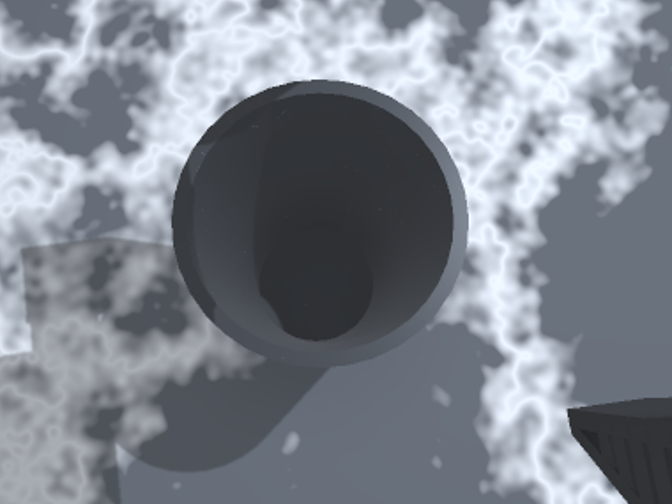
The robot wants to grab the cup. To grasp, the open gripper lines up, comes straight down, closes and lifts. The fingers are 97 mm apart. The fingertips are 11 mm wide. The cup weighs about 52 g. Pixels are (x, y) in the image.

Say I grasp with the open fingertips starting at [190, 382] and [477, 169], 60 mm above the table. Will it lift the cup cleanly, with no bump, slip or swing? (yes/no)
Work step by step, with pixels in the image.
Way in: clear.
The fingers overlap it by 22 mm from their tips.
Width at the pads: 68 mm
Once gripped, the pads press on it head-on.
Weight: about 52 g
Center of mass: [317, 261], 10 mm horizontally from the middle of where it's gripped
The pads can hold that.
Answer: yes
